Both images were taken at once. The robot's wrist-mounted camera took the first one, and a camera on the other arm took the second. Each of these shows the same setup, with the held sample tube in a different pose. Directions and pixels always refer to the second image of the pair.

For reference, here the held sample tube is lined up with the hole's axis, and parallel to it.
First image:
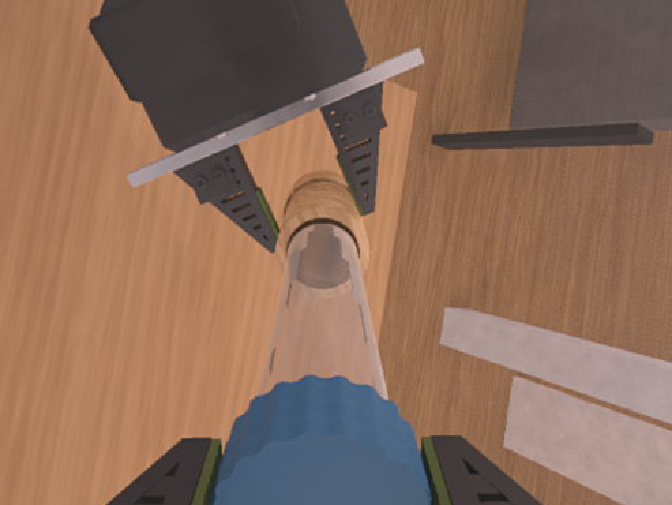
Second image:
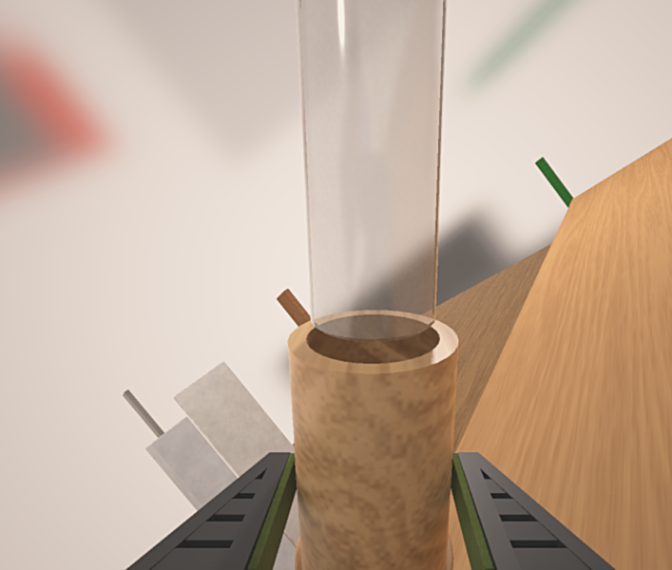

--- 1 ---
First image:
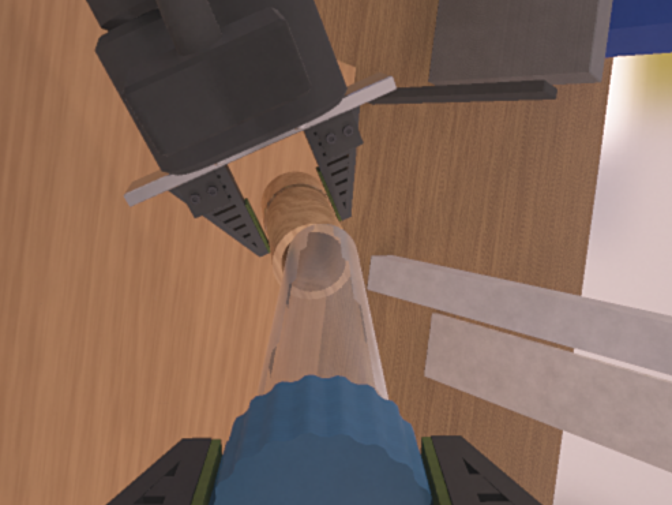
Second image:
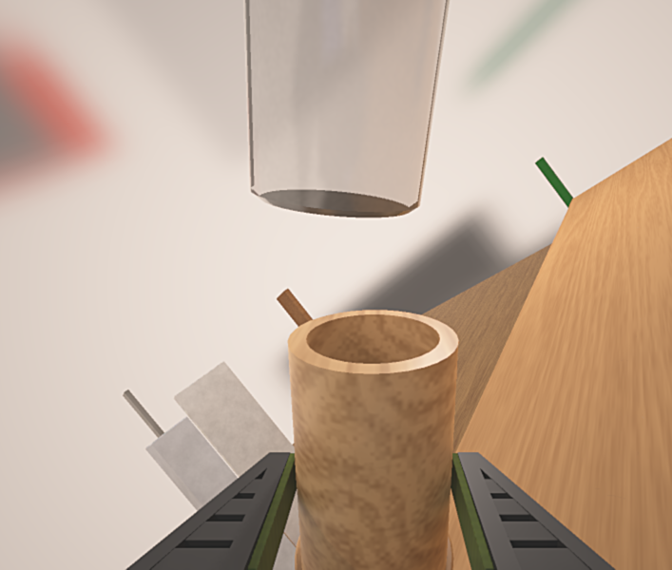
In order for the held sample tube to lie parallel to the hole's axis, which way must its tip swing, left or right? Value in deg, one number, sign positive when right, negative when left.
5.4
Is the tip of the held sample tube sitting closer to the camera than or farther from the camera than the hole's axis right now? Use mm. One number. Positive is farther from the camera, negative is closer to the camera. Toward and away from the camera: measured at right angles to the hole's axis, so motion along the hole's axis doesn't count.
-13

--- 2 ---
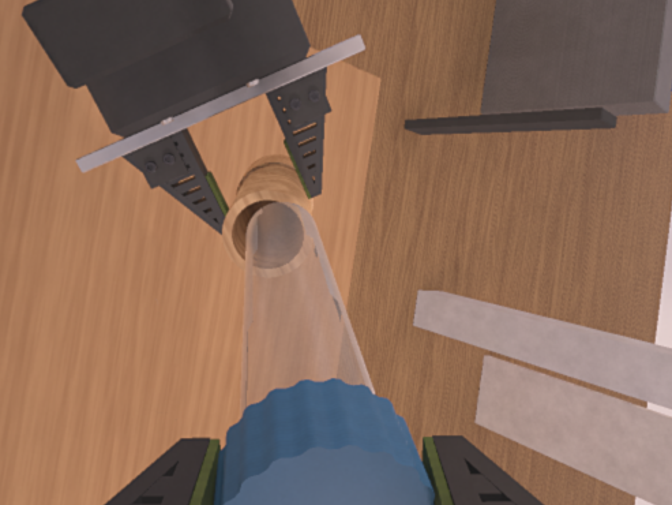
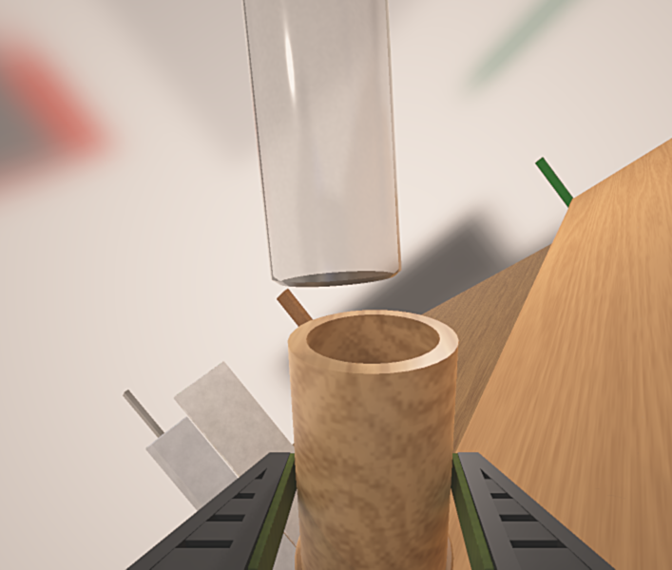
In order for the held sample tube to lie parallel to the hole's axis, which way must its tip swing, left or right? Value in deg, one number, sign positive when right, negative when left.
-3.0
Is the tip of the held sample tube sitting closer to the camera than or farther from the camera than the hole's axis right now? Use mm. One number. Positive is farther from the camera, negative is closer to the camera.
-1

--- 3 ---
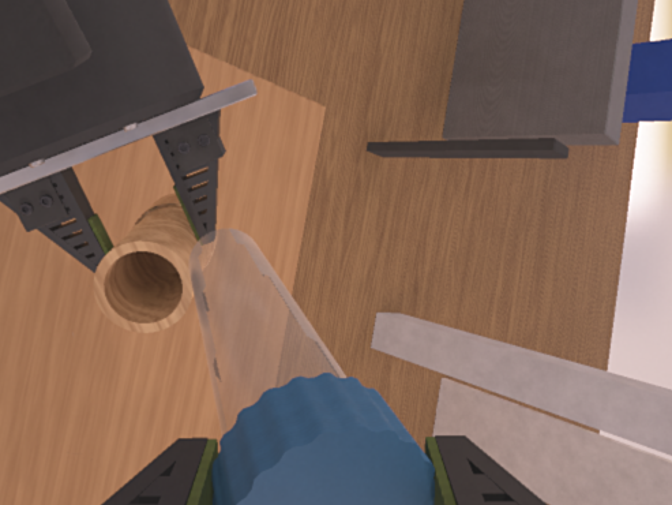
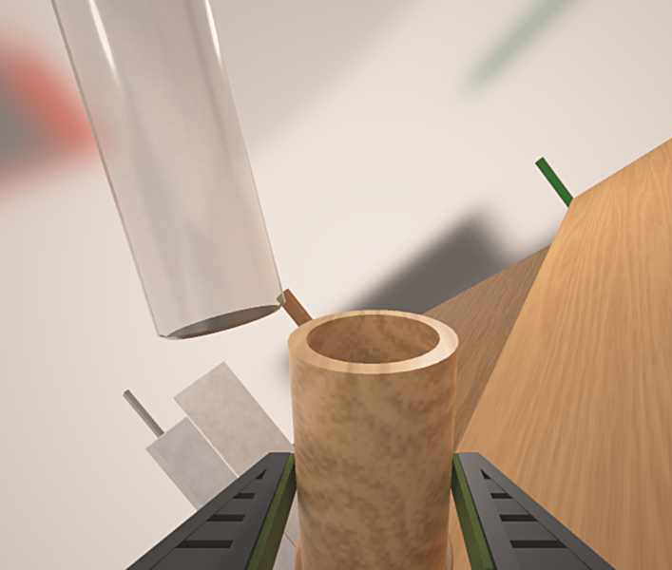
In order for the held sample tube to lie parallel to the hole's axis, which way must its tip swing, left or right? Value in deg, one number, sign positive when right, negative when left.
-10.4
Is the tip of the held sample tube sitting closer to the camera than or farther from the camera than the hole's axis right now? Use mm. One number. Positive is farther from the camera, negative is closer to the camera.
8

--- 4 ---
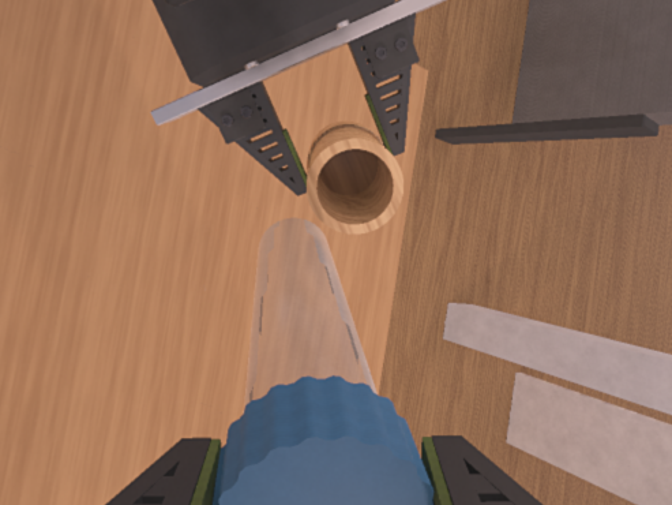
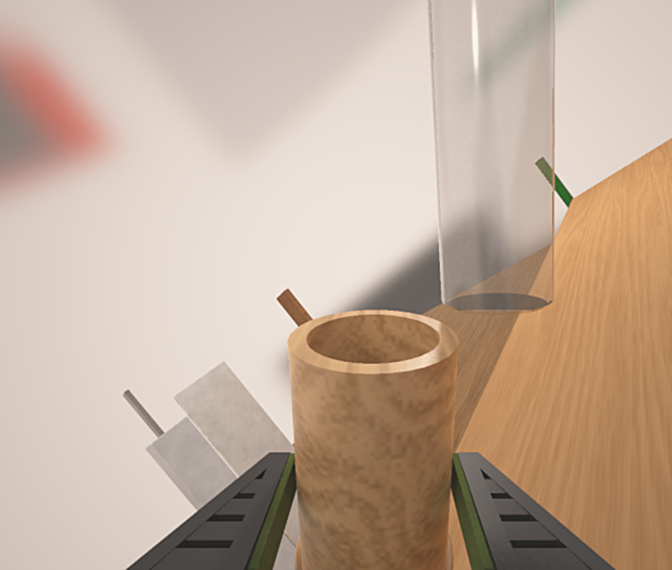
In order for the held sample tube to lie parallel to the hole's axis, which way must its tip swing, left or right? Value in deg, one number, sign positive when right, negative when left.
-4.9
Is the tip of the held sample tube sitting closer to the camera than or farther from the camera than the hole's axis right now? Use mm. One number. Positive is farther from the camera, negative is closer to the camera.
17
